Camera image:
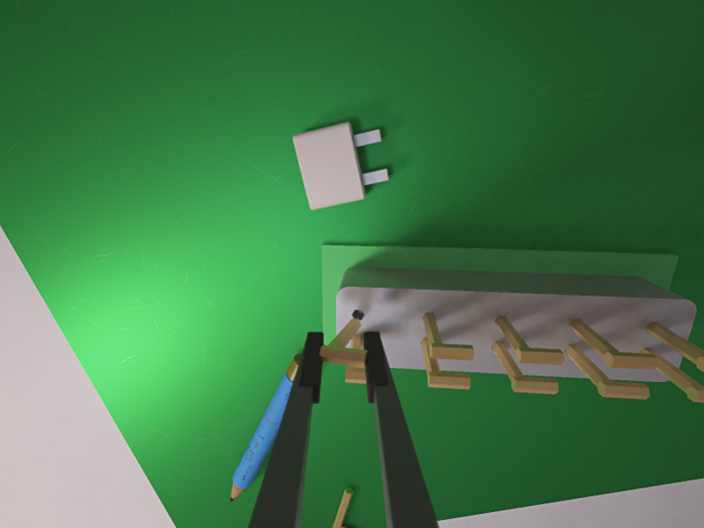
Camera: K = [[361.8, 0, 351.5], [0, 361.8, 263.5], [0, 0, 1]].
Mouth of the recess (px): (358, 315)
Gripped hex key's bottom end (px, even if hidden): (355, 324)
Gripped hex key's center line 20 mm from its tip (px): (345, 336)
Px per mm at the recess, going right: 1.8
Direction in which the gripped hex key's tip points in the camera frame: [0.25, -0.13, 0.96]
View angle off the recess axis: 25°
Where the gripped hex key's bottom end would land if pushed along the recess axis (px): (356, 314)
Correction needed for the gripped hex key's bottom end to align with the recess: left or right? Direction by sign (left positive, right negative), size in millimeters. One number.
-0.8
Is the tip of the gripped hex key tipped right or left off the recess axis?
Right
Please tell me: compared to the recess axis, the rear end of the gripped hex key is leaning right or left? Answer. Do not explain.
Left
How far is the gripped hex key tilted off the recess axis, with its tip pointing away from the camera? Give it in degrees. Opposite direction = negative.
8
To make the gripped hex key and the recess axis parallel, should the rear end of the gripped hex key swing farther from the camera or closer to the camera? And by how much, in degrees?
8° farther
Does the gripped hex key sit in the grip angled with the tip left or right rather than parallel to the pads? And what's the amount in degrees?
16° right
